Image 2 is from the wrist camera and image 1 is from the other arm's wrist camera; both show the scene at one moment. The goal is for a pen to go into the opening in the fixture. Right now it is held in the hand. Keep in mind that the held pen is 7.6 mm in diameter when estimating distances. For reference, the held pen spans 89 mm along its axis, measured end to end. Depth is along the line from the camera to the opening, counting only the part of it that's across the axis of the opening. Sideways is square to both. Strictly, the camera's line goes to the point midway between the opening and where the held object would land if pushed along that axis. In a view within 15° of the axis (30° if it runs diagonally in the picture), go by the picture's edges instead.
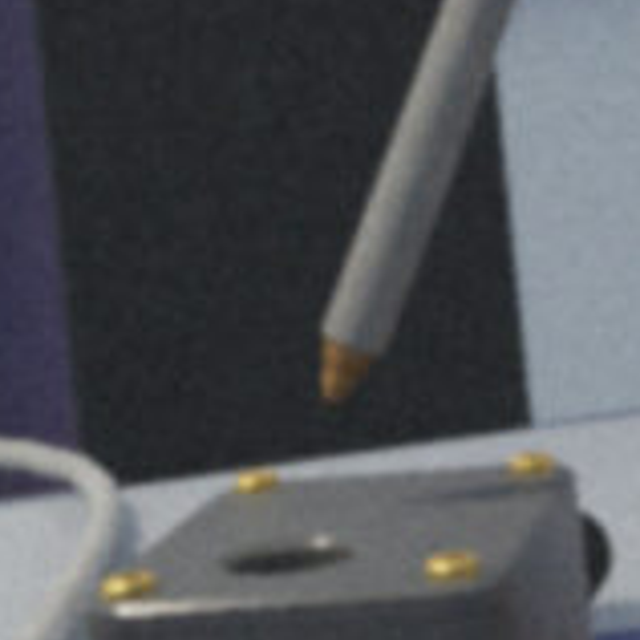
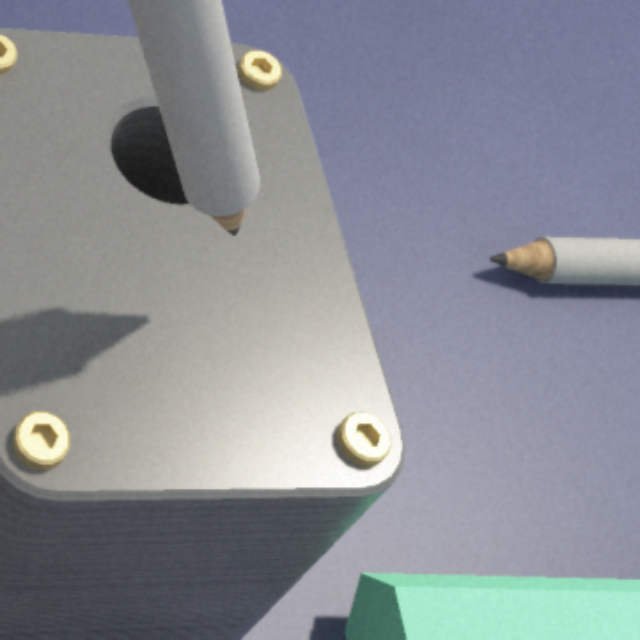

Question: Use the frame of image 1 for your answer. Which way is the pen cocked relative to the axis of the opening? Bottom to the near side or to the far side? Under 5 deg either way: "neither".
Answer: Far side
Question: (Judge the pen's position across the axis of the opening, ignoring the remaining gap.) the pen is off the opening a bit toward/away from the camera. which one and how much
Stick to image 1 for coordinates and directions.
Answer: away, 18 mm
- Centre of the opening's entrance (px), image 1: x=291, y=555
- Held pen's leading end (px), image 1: x=325, y=415
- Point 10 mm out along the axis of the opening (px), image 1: x=282, y=464
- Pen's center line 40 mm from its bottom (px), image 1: x=446, y=95
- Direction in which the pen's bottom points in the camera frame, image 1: [-0.35, 0.93, 0.10]
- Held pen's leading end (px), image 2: x=234, y=232
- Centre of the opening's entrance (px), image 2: x=170, y=149
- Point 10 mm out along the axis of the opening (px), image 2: x=196, y=97
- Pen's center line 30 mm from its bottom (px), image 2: x=189, y=58
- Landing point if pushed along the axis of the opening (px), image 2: x=199, y=290
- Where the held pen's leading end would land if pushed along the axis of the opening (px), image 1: x=335, y=514
